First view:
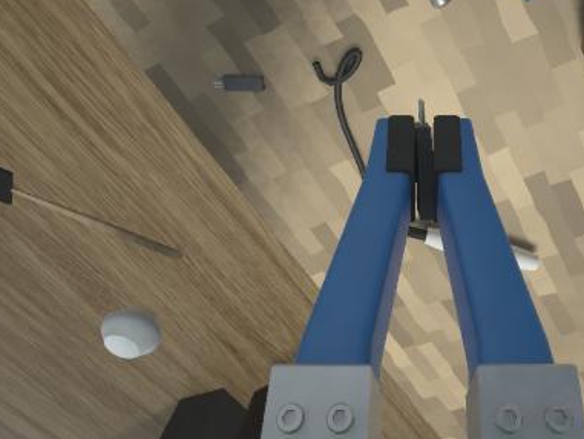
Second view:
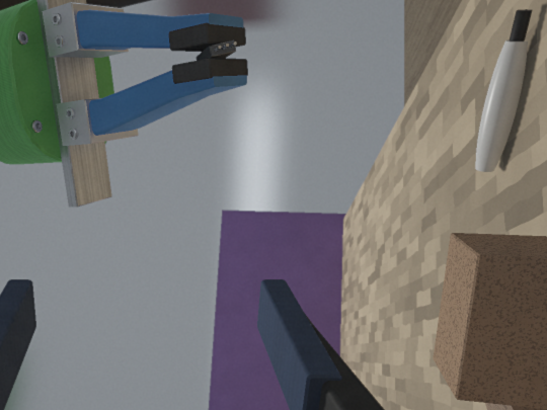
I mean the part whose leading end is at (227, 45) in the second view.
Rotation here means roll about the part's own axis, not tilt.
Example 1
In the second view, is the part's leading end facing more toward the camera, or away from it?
toward
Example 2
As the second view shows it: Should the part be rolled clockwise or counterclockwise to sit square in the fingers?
clockwise
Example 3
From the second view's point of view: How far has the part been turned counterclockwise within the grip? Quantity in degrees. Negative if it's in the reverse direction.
+6
